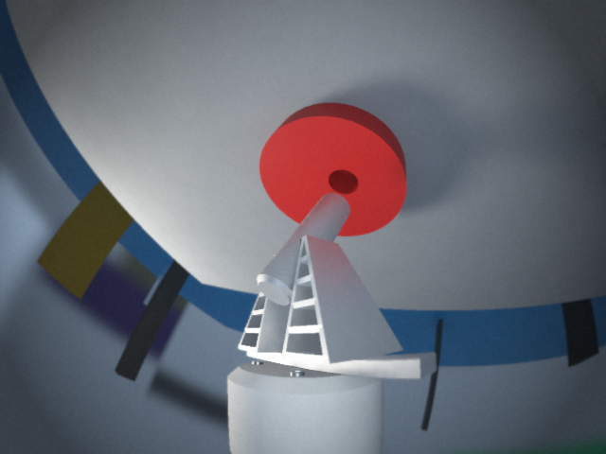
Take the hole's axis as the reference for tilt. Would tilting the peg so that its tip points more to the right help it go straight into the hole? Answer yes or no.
no

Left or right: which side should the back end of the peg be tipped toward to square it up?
Right

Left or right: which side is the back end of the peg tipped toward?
Left

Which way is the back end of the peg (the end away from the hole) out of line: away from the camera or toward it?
Toward it
